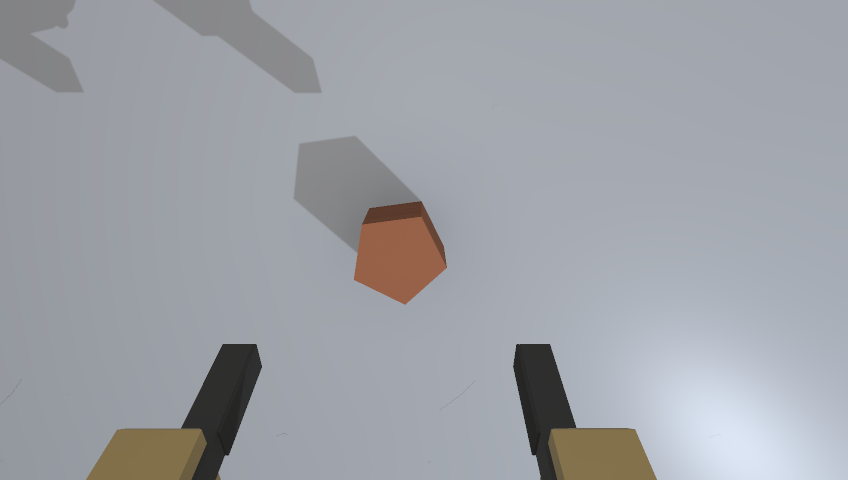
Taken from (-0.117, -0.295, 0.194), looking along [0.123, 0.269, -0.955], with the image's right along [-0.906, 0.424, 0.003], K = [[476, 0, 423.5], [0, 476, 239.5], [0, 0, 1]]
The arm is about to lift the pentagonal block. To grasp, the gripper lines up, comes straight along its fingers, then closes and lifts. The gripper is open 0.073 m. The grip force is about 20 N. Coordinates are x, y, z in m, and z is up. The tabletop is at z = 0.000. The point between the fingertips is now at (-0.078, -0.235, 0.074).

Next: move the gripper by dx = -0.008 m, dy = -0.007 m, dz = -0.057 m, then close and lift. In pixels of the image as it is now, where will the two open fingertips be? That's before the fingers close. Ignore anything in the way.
(315, 258) and (500, 258)

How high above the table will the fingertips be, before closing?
0.017 m

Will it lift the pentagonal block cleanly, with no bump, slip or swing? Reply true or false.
true

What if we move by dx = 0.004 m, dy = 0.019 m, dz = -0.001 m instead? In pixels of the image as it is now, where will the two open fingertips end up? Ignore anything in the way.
(281, 409) and (525, 409)

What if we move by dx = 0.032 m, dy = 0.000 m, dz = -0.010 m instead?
(181, 377) and (413, 377)

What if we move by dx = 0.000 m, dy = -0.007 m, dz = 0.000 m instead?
(247, 336) and (505, 336)

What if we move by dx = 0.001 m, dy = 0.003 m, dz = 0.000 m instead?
(261, 366) and (514, 366)
